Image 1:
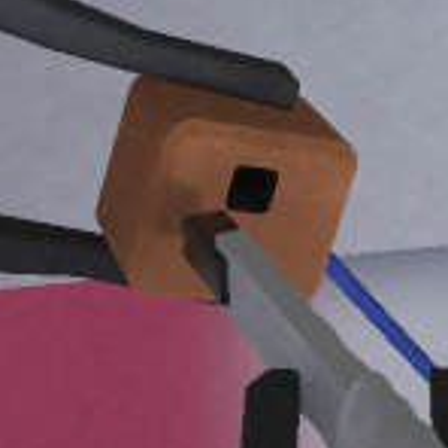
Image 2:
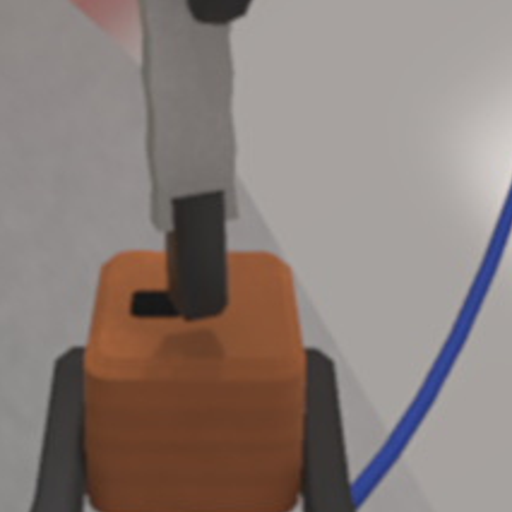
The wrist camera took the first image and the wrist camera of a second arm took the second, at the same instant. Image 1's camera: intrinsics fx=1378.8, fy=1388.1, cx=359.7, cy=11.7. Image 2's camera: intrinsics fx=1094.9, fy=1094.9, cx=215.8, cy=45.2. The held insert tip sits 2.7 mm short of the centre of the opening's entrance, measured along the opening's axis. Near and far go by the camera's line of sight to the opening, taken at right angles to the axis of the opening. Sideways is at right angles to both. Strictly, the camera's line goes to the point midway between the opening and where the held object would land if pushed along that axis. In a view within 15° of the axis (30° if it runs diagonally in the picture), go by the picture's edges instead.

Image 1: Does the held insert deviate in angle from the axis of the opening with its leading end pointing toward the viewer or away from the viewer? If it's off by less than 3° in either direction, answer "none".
none
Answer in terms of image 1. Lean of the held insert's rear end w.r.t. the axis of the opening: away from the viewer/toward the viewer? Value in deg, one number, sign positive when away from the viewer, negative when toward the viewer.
-1
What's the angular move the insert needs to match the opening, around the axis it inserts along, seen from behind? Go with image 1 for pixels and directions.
17 degrees clockwise
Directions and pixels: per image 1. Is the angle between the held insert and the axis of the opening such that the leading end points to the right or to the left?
left
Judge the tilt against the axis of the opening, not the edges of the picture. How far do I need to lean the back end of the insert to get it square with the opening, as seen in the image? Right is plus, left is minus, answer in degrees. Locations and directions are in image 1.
-3°
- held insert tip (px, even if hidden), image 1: (201, 230)
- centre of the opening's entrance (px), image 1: (252, 189)
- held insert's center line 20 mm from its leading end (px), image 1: (274, 318)
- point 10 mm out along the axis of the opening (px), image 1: (284, 232)
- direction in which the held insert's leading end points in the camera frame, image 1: [-0.42, -0.26, 0.87]
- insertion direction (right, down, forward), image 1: [-0.39, -0.30, 0.87]
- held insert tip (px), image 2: (198, 309)
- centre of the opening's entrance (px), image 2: (157, 303)
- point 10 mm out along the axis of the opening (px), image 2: (156, 209)
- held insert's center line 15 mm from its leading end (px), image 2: (191, 155)
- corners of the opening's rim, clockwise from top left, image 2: (131, 289), (184, 290), (183, 318), (128, 317)
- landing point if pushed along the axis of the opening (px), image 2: (198, 334)
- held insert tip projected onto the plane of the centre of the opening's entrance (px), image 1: (194, 218)
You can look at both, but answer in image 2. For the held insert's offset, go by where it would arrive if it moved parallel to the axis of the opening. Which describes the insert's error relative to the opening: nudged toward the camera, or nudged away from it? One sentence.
It's nudged toward the camera.
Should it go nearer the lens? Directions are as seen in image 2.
No
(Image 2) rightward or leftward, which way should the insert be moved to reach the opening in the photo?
leftward
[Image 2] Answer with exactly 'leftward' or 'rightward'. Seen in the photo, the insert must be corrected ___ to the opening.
leftward
